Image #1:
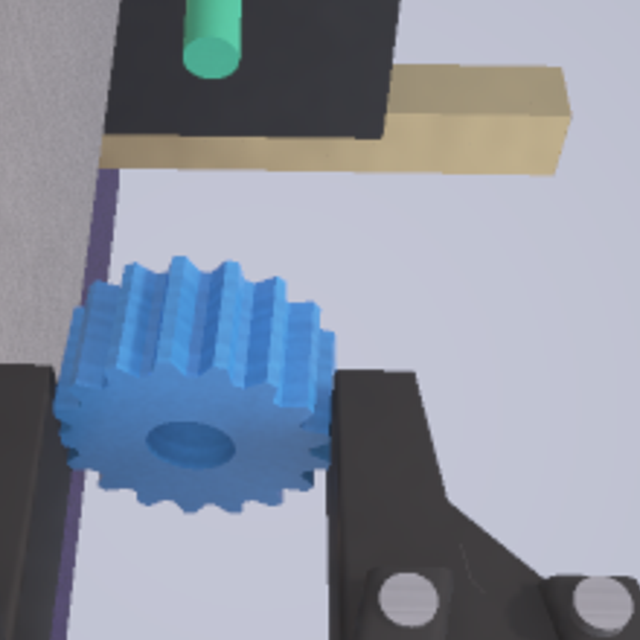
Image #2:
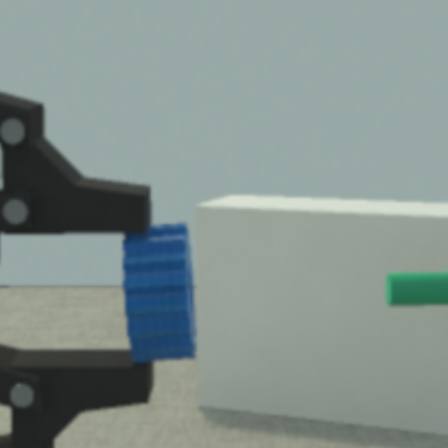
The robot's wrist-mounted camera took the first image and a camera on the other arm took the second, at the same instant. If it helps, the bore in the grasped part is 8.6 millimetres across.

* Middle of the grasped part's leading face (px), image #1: x=203, y=345
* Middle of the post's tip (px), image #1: x=211, y=58
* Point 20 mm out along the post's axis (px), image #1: x=204, y=193
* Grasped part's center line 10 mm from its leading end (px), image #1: x=192, y=428
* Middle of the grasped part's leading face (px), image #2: x=190, y=291
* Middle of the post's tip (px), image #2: x=388, y=289
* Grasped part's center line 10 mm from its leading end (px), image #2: x=140, y=294
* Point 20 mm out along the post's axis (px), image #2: x=286, y=291
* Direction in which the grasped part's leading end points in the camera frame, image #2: [0.99, -0.06, -0.13]
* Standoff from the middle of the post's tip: 38.9 mm
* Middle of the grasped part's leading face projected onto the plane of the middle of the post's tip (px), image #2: x=388, y=286
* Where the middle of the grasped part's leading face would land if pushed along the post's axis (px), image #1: x=216, y=61
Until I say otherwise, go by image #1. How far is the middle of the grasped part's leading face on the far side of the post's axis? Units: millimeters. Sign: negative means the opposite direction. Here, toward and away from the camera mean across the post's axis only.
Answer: 0.4
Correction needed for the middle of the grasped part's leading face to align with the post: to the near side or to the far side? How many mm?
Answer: 0.4 mm to the near side
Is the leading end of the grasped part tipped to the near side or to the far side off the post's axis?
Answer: Far side
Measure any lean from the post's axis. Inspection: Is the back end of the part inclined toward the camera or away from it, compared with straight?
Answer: The back end is inclined 5.2° toward the camera.
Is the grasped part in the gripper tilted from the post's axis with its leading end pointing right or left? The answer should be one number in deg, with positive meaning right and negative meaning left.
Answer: 4.0
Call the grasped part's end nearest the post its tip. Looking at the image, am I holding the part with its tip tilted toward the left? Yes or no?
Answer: No
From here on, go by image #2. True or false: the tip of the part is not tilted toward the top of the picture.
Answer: False
